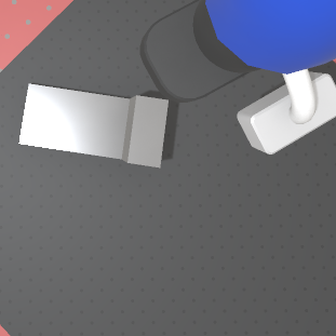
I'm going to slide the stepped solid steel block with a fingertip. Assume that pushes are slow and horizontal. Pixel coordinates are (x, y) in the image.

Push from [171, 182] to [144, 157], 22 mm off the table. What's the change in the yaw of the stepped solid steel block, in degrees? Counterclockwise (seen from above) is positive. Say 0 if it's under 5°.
0
